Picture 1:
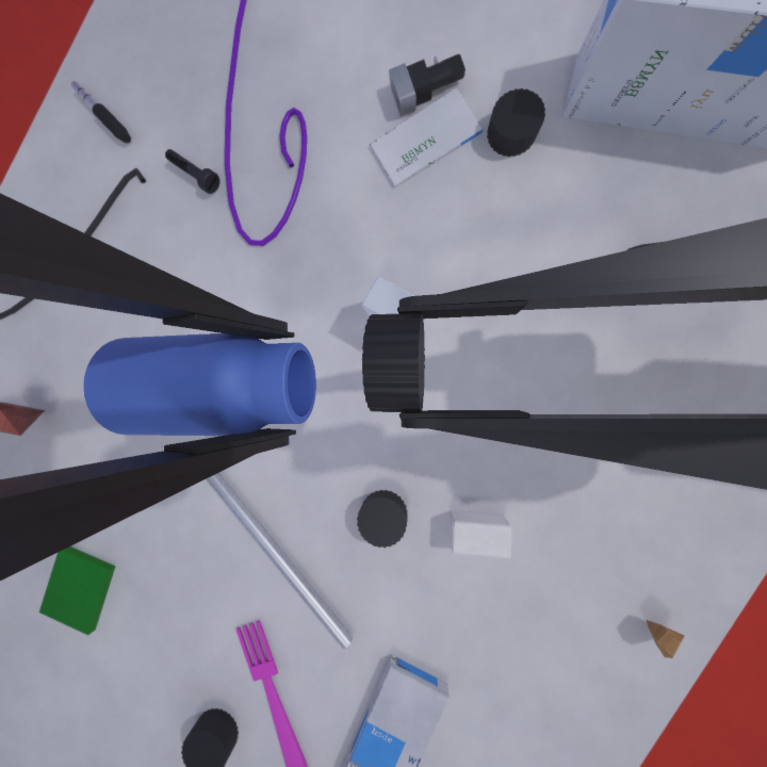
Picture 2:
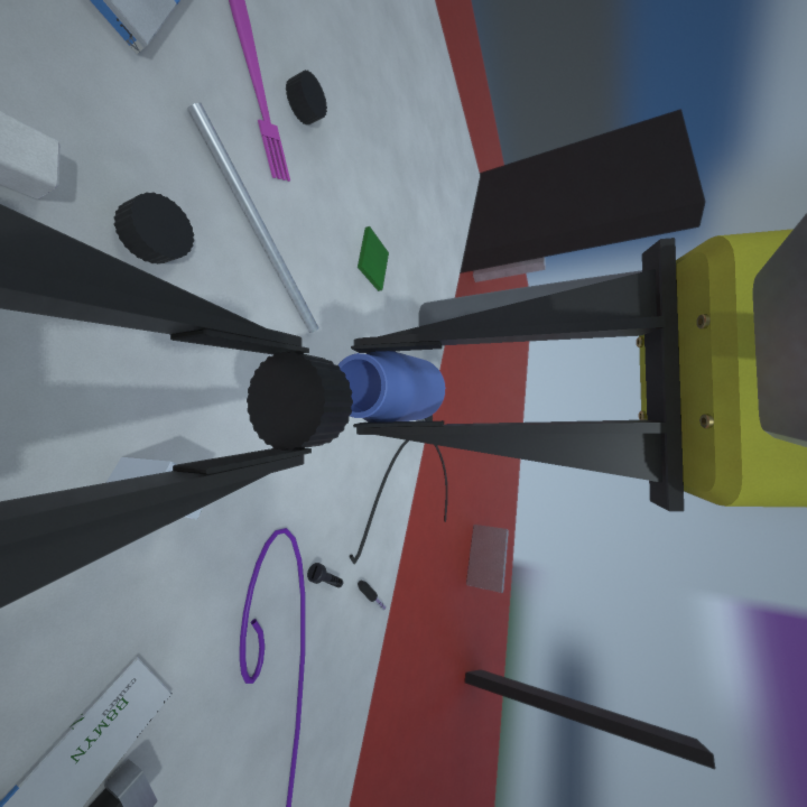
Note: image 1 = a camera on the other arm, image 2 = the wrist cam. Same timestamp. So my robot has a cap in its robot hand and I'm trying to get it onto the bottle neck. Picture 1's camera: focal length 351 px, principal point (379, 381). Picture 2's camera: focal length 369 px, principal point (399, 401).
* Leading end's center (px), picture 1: (373, 363)
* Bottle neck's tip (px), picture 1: (302, 383)
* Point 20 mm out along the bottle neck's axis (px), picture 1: (360, 382)
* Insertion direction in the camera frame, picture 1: [-0.98, 0.02, 0.18]
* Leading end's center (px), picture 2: (314, 401)
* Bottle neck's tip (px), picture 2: (357, 385)
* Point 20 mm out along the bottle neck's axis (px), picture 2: (329, 384)
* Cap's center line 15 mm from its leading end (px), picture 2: (286, 400)
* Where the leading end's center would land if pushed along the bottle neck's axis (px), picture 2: (348, 401)
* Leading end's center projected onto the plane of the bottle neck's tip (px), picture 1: (307, 365)

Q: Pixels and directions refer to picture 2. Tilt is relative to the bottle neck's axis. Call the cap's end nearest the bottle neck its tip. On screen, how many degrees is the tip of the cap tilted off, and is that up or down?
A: 1.5°, down

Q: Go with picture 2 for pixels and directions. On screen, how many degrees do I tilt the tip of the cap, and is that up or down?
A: 1.5°, up

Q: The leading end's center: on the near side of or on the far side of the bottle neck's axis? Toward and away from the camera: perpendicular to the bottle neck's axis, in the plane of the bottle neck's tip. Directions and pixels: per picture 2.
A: Far side

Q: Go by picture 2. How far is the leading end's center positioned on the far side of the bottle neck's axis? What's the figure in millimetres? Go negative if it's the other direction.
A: +4

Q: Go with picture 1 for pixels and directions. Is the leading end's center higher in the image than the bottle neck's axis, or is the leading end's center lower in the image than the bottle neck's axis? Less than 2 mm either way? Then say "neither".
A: Higher

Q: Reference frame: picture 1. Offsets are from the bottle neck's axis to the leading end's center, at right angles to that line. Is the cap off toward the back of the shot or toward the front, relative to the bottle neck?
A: Toward the back

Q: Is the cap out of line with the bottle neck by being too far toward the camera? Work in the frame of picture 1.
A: No
